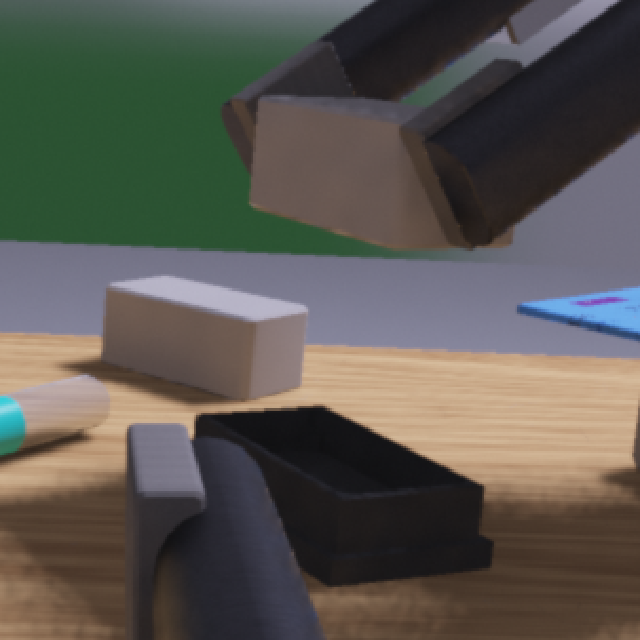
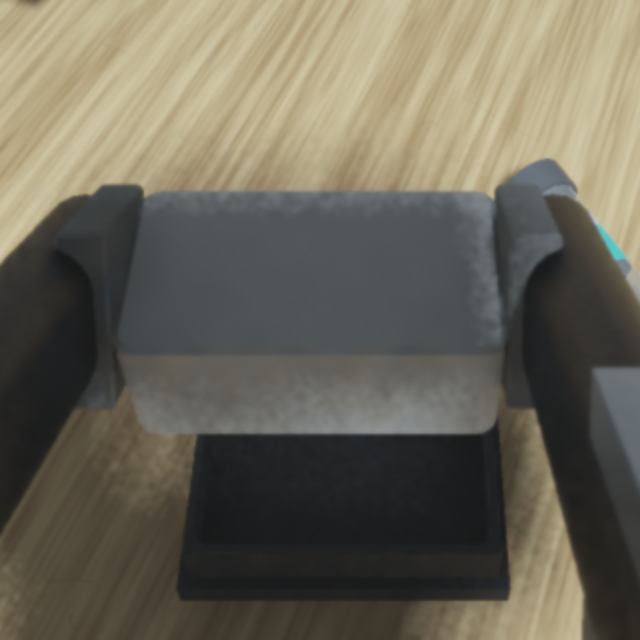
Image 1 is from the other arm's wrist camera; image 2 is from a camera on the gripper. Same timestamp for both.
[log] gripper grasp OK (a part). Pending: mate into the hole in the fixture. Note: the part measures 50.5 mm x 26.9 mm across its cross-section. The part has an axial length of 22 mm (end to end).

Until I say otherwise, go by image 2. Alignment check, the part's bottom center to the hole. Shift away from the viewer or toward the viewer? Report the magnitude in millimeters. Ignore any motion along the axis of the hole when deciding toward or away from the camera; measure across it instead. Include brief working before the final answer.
Image 2: bottom at (321, 352), hole at (344, 467)
Image 1: bottom at (373, 226), hole at (331, 446)
Let g be the gap along the axis, d the offset away from image 2's camera, and s the offset to the right in image 2
s ≈ -2.4 mm
In image 2 it looks 16.5 mm out along the axis: 0.44 g + 0.9 d + 0.01 s = 16.5
In image 1 it looks 41.8 mm out along the axis: 0.96 g - 0.18 d + 0.21 s = 41.8
Solving: g = 43.5 mm, d = -2.9 mm
Answer: away, 2.9 mm
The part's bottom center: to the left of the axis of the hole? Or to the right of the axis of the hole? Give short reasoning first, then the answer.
Bottom at (321, 352), hole at (344, 467)
Gap along the axis ≈ 43.6 mm
Pushed straight in, it lands at (332, 485)
Its miss has a component of 13.6 px to the left
Scale that way ≈ 5.65 px/mm
Offset = 13.6 / 5.65 = 2.4 mm
Answer: left
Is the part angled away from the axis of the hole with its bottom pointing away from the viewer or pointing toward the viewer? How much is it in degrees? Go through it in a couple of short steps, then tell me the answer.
If it were straight, the part would be seen about 32° from end-on
It's seen about 32° from end-on
Its tail end leans 32 - 32 = 0°
Answer: 0°
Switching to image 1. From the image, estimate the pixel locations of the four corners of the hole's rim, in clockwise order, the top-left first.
(204, 414), (321, 406), (473, 482), (343, 494)
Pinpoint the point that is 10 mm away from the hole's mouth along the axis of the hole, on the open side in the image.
(335, 396)
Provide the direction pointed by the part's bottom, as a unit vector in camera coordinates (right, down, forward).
[-0.05, 0.98, 0.21]
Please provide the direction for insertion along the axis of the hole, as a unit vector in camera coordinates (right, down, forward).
[-0.05, 0.98, 0.21]
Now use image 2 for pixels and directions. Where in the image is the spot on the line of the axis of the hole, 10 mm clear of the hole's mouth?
(342, 440)
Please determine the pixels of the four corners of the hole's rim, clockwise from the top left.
(209, 397), (484, 397), (494, 545), (190, 545)
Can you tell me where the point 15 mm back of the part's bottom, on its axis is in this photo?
(316, 294)
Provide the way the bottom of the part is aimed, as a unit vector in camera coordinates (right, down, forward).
[0.00, 0.70, 0.72]
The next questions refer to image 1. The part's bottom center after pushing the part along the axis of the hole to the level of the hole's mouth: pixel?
(351, 448)
